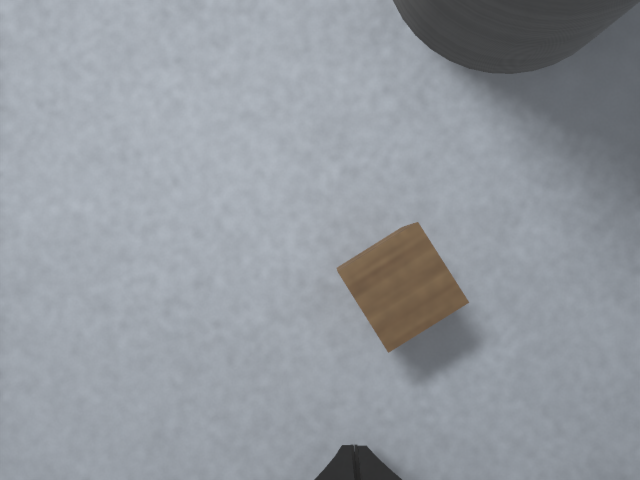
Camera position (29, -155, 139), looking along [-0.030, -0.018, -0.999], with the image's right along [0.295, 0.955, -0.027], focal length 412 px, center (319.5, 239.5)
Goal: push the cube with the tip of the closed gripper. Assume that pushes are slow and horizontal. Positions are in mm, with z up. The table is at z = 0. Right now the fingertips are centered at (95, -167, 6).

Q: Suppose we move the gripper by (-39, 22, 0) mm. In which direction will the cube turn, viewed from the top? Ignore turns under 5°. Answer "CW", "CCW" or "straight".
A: straight

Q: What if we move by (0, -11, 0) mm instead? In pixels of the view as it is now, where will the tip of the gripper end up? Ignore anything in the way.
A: (321, 469)
